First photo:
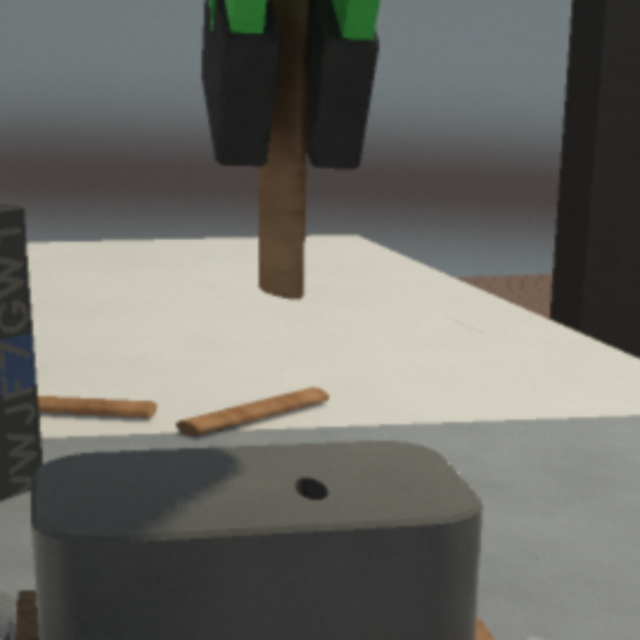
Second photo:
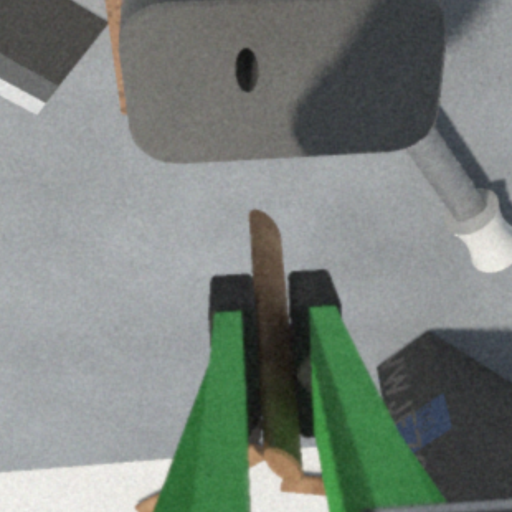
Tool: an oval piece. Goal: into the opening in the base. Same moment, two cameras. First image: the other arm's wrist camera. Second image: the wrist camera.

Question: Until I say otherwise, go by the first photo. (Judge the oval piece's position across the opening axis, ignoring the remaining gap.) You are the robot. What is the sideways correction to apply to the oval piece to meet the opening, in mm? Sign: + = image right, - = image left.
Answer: +4.2 mm
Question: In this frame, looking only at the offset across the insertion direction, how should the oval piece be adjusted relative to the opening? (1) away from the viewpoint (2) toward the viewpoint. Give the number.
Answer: 2
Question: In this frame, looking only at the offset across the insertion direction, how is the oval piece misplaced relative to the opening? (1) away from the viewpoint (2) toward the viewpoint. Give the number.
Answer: 1
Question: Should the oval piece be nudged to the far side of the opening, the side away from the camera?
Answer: No
